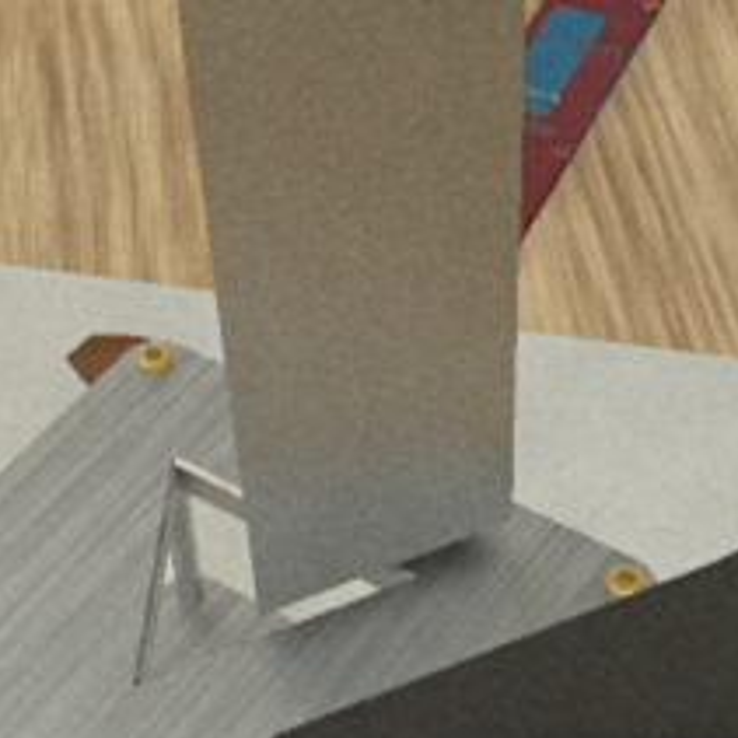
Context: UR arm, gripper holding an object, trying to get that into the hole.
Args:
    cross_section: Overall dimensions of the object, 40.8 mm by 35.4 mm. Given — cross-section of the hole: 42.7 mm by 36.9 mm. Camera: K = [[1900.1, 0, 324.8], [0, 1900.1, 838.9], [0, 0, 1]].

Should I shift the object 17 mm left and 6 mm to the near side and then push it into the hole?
Not yet. Tilt the object's tail end 3° to the near side, pivoting on its tip. Then make that move, and slide it straight in.
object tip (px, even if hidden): (352,521)
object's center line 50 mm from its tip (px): (332,237)
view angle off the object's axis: 45°
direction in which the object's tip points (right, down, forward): [0.06, 0.58, 0.81]
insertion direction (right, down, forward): [0.04, 0.54, 0.84]
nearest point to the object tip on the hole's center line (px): (239,558)
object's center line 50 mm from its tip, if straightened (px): (342,250)
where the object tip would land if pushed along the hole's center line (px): (353,532)
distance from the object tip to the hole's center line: 18 mm
